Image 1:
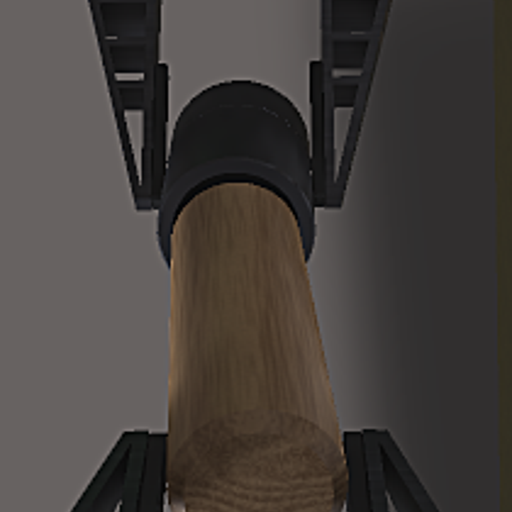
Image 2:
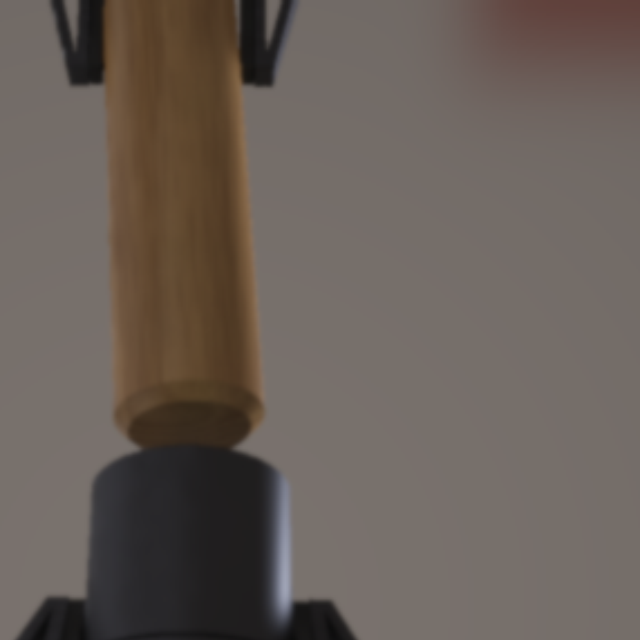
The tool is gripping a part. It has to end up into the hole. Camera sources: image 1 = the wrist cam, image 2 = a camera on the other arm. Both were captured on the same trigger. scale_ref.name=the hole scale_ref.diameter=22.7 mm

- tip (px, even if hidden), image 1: (235, 239)
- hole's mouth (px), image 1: (235, 233)
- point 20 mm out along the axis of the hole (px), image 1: (233, 286)
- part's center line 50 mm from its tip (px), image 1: (248, 384)
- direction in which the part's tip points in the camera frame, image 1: [-0.02, -0.53, 0.85]
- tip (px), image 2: (189, 430)
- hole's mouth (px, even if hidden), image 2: (190, 491)
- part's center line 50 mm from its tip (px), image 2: (176, 141)
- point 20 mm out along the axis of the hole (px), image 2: (192, 369)
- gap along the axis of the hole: 8 mm
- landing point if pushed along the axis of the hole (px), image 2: (189, 482)
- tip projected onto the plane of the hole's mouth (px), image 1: (236, 219)
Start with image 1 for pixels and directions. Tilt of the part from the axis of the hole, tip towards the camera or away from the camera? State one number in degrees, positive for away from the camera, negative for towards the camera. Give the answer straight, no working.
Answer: 3
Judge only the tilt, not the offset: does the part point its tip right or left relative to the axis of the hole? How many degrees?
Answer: left, 3°
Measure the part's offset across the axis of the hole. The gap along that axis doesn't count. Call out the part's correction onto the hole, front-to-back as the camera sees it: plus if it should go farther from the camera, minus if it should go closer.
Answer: +3 mm
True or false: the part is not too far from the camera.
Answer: True
